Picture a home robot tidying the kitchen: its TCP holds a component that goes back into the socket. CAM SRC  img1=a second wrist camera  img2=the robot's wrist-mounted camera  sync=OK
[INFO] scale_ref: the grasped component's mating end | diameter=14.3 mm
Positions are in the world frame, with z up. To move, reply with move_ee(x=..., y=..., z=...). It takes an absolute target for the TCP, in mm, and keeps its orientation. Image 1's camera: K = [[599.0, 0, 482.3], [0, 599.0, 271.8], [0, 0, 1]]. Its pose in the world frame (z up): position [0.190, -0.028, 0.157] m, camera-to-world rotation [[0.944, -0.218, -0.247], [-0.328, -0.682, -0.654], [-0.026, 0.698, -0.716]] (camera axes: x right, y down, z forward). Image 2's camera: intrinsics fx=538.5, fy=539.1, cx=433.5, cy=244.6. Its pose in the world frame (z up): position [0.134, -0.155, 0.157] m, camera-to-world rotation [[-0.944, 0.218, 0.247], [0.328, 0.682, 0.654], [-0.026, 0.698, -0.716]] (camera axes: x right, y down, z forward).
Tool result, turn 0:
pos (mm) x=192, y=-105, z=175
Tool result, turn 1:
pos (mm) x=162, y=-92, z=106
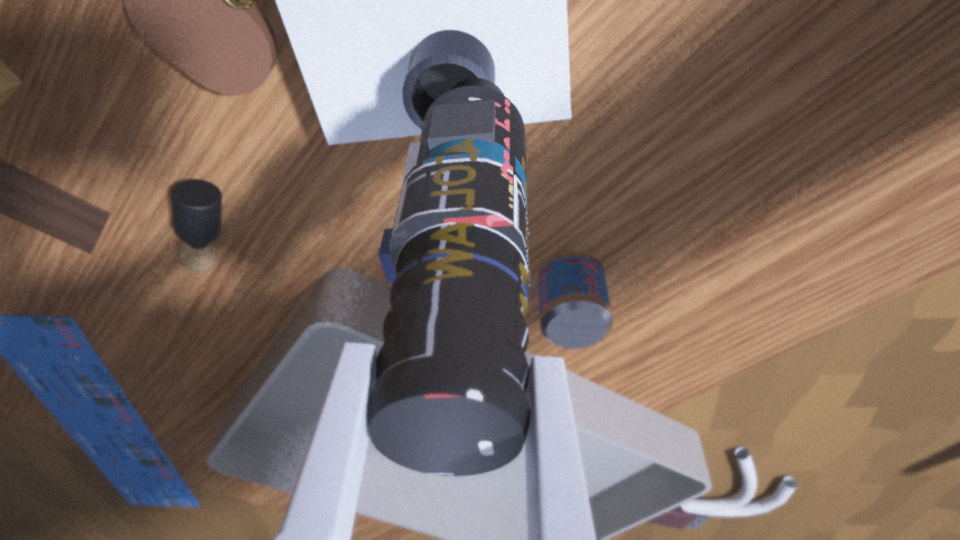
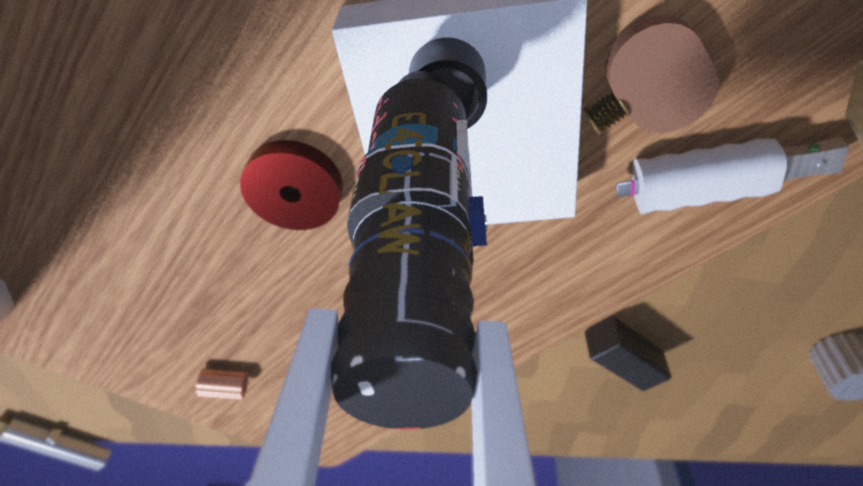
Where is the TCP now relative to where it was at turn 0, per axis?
x=-30, y=13, z=-69
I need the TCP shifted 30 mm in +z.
move_ee(x=162, y=-92, z=136)
